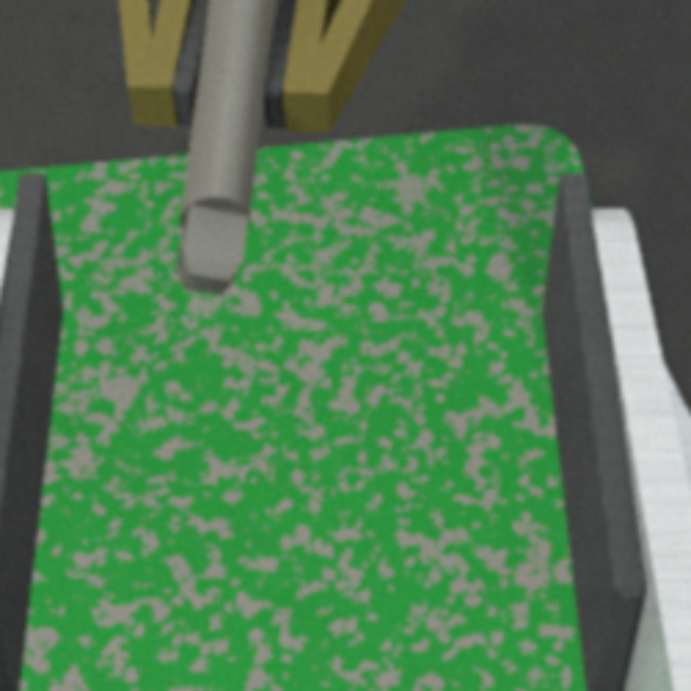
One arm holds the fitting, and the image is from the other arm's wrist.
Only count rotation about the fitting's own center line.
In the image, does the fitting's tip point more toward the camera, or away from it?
toward

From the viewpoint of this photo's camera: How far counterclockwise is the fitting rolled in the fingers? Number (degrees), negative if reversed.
-17

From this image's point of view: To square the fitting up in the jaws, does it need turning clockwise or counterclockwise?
counterclockwise

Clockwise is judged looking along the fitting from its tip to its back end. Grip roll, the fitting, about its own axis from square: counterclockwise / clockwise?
clockwise
